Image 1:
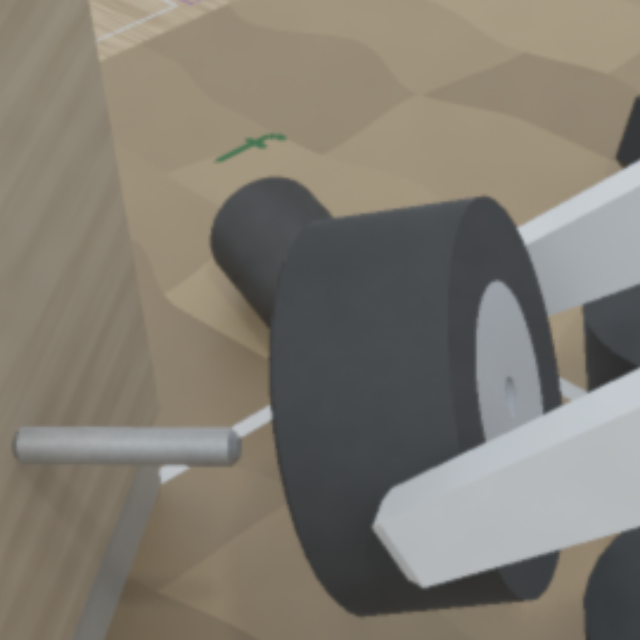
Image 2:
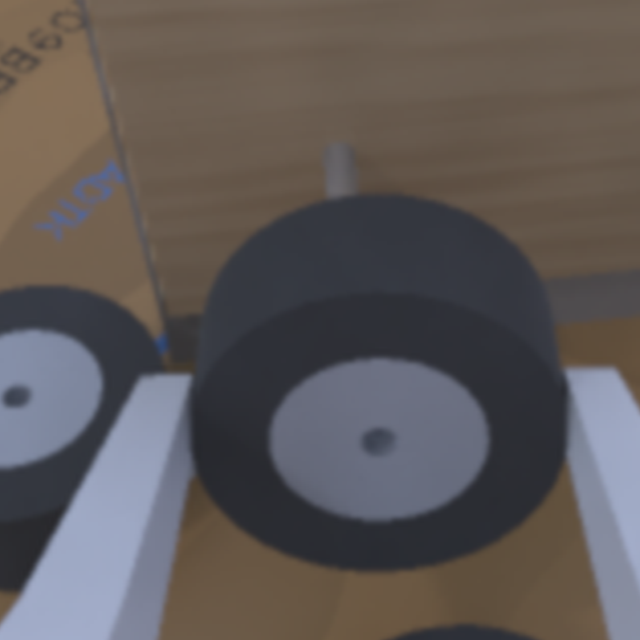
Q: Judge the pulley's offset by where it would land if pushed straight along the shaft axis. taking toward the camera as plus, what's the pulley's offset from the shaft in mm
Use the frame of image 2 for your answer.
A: +2.4 mm
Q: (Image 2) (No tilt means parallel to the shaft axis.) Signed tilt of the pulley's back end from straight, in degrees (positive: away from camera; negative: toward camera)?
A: -11°
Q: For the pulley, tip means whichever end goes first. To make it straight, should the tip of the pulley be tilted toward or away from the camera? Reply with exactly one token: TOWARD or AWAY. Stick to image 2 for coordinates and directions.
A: TOWARD
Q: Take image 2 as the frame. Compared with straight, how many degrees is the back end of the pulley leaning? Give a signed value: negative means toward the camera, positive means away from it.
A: -11°
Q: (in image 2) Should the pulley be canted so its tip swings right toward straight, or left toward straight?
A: Left
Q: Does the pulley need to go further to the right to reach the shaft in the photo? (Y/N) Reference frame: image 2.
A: N
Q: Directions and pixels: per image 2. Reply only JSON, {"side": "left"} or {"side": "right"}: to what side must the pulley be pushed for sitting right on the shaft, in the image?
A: {"side": "left"}
